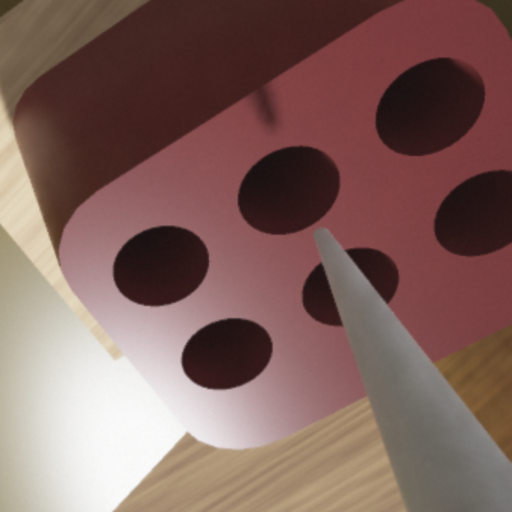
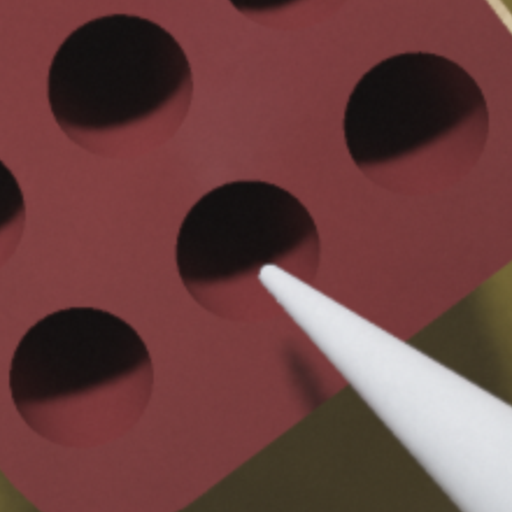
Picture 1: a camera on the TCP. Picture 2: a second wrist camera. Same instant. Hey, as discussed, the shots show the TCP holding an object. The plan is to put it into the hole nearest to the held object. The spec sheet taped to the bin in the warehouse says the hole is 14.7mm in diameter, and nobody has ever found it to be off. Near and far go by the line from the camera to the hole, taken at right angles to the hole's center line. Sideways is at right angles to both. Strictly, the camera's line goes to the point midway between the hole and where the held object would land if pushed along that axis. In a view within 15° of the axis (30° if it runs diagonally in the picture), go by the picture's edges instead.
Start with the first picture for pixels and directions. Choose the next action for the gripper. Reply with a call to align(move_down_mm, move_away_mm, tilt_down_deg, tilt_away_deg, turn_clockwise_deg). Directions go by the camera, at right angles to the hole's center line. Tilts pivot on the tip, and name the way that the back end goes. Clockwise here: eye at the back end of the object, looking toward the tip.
align(-1.0, -1.1, -9, 9, 0)
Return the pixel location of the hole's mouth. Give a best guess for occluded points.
(288, 191)
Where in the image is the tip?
(321, 234)
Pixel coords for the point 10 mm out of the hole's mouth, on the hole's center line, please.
(325, 226)
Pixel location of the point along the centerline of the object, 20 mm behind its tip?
(373, 329)
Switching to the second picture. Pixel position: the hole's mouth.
(248, 251)
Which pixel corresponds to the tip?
(269, 275)
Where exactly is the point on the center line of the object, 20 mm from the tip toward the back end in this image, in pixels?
(392, 378)
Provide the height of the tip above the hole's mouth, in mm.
9
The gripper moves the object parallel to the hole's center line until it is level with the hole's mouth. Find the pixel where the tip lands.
(247, 237)
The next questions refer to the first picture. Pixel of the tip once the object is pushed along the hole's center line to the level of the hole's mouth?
(287, 200)
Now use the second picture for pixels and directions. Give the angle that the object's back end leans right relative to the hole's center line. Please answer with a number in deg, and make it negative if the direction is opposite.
12
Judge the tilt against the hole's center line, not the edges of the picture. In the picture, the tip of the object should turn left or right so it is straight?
right
